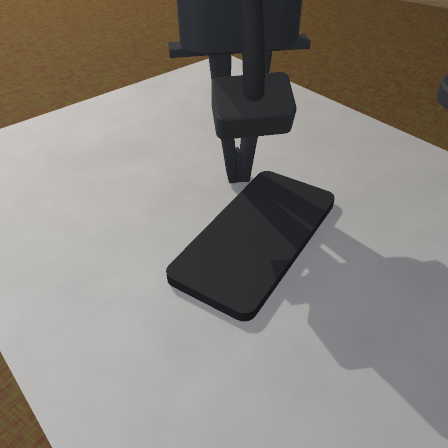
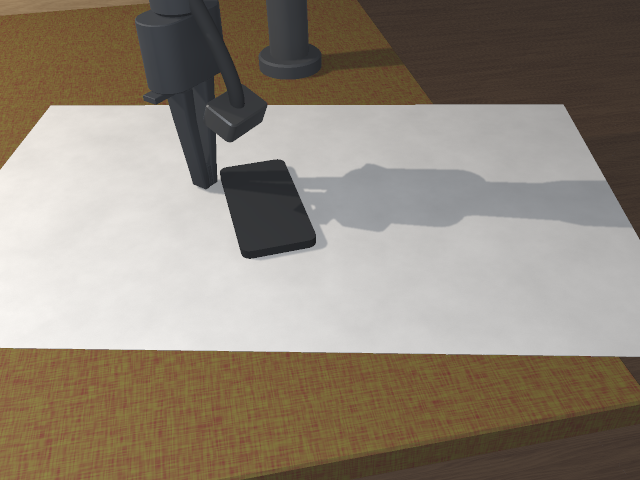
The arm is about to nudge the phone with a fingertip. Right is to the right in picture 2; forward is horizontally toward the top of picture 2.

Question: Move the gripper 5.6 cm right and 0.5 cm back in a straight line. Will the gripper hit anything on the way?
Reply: Yes
